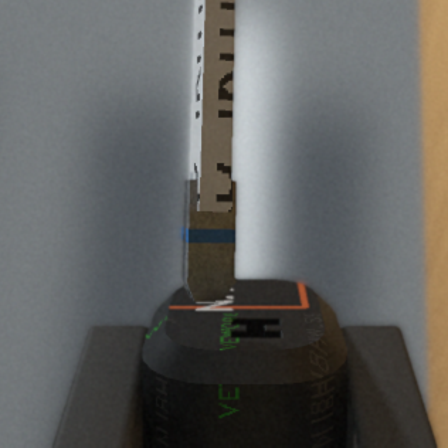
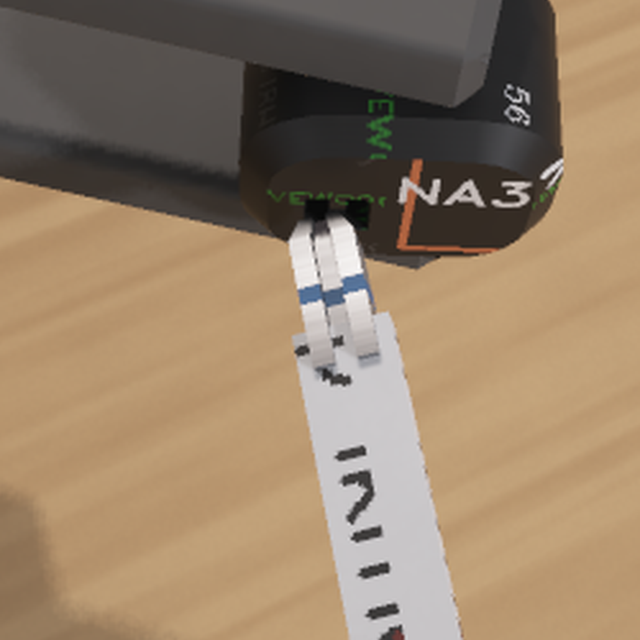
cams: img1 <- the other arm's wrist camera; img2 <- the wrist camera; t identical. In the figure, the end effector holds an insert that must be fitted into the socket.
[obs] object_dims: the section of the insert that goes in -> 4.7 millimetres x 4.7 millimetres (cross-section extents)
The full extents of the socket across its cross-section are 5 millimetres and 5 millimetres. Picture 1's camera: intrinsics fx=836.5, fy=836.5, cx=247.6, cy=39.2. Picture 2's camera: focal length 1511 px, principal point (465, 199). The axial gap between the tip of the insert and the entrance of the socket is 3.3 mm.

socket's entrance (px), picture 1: (255, 327)
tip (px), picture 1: (206, 299)
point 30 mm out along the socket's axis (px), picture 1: (256, 27)
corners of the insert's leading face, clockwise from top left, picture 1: (190, 297), (217, 297), (223, 301), (194, 301)
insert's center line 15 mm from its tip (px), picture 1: (210, 145)
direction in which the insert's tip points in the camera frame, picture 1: [-0.02, 0.99, -0.16]
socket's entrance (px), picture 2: (337, 214)
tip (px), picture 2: (321, 223)
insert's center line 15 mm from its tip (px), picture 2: (361, 414)
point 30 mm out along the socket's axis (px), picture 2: (328, 603)
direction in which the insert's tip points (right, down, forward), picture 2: [-0.22, -0.88, 0.42]
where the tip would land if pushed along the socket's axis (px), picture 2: (322, 184)
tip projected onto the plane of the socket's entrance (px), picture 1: (206, 332)

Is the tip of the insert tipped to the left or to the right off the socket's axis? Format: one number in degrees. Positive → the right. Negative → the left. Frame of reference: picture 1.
-1

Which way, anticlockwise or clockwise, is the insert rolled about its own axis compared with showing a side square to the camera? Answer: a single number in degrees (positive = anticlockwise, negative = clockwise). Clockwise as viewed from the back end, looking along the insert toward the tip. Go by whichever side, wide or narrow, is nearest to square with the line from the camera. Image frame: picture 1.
11

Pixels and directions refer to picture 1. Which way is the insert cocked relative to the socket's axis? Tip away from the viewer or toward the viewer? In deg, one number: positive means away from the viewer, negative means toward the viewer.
-12

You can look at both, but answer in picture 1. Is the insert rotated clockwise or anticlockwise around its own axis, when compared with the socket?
anticlockwise

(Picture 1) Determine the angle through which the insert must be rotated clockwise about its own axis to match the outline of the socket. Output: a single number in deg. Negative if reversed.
13

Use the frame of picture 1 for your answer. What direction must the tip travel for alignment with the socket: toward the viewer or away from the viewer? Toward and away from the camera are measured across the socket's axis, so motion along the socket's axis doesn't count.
away

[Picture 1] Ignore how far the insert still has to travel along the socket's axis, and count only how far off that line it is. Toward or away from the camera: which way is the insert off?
Toward the camera

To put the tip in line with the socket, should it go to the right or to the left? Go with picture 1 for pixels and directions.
right

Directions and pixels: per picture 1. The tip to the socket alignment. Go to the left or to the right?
right

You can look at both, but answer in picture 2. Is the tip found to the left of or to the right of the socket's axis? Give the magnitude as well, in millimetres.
1.1 mm left
